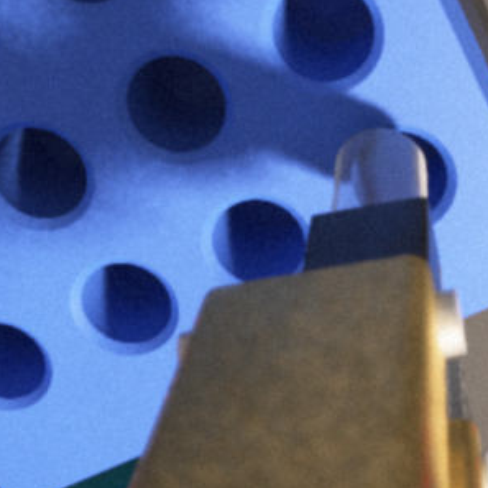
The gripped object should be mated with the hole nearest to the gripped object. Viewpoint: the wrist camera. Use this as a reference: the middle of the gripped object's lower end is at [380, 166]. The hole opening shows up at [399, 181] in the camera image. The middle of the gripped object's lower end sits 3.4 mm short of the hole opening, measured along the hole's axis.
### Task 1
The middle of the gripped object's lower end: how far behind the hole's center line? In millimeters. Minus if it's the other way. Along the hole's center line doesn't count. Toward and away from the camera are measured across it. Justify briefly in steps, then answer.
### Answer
Leading end at [380, 166], hole at [399, 181]
Gap along the axis ≈ 3.4 mm
Pushed straight in, it lands at [381, 158]
Its miss has a component of 22.3 px toward the viewer
Scale that way ≈ 6.81 px/mm
Offset = 22.3 / 6.81 = 3.3 mm
Answer: -3.3

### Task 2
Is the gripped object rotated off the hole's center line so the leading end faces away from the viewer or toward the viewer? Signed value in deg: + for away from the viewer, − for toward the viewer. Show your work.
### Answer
If it were straight, the gripped object would be seen about 20° from end-on
It's seen about 28° from end-on
Its back end leans 28 - 20 = 8° away from the viewer, so its leading end points toward the viewer
Answer: -8

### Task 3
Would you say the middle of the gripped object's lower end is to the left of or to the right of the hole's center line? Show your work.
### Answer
Leading end at [380, 166], hole at [399, 181]
Gap along the axis ≈ 3.4 mm
Pushed straight in, it lands at [381, 158]
Its miss has a component of 19.5 px to the left
Scale that way ≈ 7.17 px/mm
Offset = 19.5 / 7.17 = 2.7 mm
Answer: Left
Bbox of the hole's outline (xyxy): [350, 134, 447, 226]
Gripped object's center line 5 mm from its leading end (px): [380, 184]
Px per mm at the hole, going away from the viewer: 6.7
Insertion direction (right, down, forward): [0.02, -0.49, 0.87]
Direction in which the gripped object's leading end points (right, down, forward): [0.00, -0.60, 0.80]
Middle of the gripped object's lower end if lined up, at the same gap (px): [398, 190]
